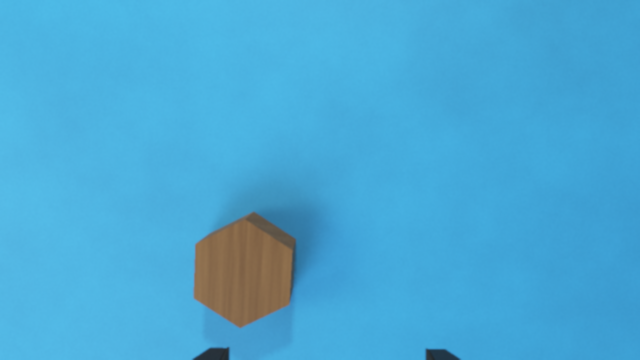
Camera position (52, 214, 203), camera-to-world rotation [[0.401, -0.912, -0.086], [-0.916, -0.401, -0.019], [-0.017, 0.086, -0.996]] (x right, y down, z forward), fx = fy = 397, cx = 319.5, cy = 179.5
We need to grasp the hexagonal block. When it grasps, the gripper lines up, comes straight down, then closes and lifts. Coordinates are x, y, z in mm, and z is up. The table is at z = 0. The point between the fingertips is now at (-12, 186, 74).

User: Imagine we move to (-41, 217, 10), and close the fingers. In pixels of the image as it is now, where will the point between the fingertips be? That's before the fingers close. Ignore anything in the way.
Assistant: (247, 314)

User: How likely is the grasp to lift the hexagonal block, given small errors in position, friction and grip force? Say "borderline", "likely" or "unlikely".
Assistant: unlikely
